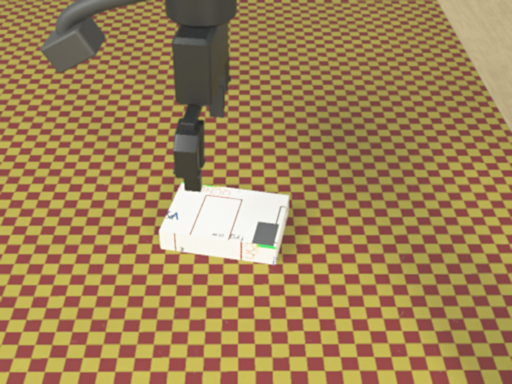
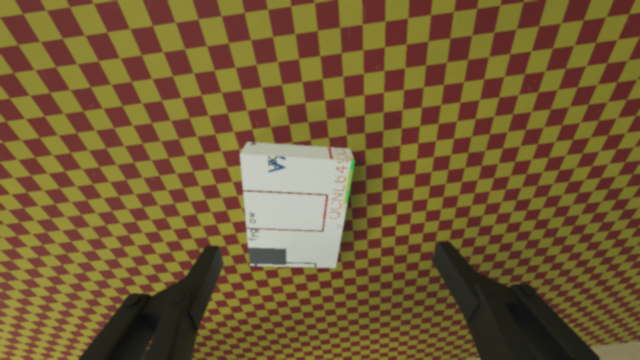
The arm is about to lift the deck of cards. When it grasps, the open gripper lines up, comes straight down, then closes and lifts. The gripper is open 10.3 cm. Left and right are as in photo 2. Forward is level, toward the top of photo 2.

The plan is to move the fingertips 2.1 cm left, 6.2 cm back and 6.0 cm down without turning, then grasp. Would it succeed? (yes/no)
yes

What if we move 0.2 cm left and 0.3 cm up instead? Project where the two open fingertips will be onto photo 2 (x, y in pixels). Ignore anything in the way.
(215, 261) and (434, 256)

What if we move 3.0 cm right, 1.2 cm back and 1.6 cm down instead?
(288, 247) and (467, 244)
